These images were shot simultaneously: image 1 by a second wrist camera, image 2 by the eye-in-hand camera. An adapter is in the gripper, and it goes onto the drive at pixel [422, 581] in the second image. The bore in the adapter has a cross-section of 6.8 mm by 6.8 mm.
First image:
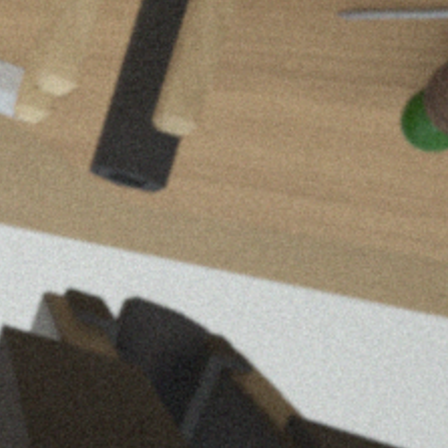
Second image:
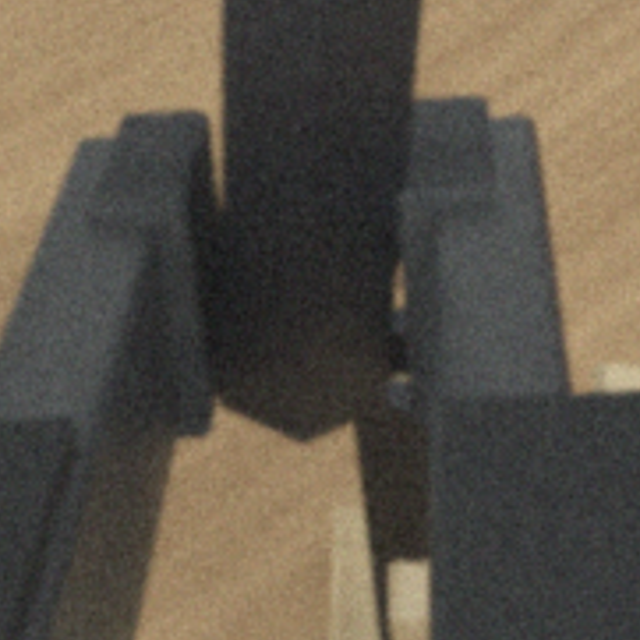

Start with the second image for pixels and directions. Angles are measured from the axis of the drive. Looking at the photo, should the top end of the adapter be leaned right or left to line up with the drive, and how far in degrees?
Left, 7°
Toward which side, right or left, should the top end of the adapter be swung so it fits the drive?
left
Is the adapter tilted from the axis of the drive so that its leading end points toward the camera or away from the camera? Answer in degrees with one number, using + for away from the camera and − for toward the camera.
+1
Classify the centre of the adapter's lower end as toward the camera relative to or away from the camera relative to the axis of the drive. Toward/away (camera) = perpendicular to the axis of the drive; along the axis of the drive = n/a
Away
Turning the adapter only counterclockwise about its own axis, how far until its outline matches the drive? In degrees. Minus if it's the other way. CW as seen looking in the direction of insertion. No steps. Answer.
-2
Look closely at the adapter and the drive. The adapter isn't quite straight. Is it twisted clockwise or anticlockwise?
anticlockwise
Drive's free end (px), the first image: (172, 130)
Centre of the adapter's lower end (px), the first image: (166, 312)
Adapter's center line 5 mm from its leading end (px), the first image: (154, 339)
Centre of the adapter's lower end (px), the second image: (302, 372)
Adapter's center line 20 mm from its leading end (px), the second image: (310, 200)
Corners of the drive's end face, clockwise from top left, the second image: (394, 559), (449, 556), (450, 603), (394, 606)
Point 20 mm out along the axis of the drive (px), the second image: (409, 443)
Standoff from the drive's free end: 29.0 mm
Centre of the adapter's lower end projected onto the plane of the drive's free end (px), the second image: (332, 578)
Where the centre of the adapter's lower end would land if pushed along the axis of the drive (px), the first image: (217, 147)
